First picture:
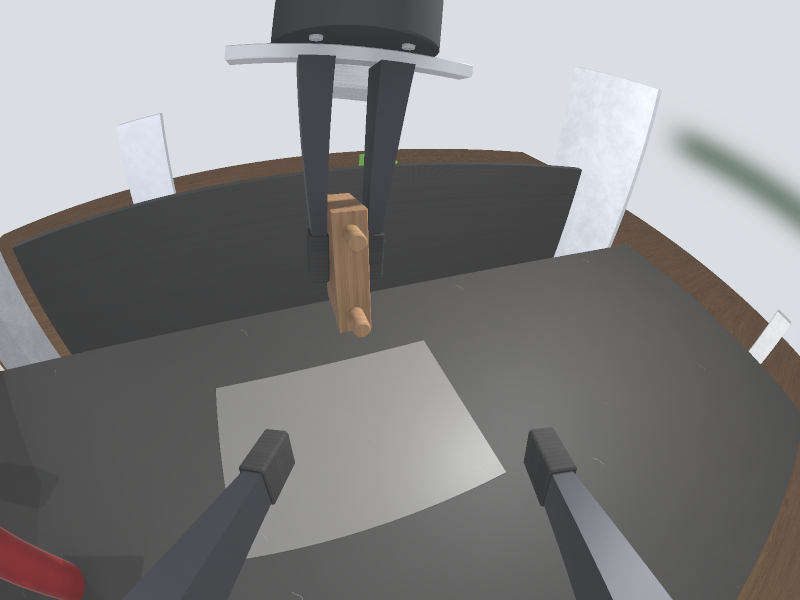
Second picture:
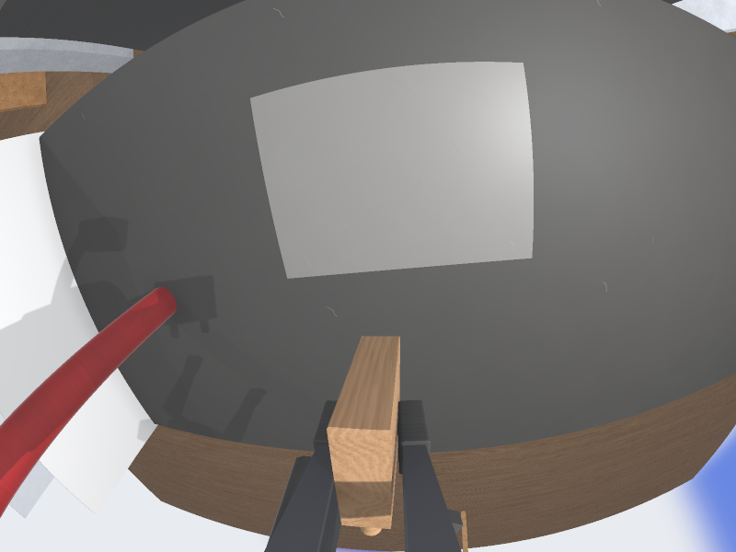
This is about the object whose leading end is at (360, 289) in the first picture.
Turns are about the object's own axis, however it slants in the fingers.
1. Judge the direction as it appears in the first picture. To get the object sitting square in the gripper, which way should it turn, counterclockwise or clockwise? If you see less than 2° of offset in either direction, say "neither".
Clockwise
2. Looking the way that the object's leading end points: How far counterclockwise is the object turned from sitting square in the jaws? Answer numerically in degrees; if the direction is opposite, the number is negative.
-4
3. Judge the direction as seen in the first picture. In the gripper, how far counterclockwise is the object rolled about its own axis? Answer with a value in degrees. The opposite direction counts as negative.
4
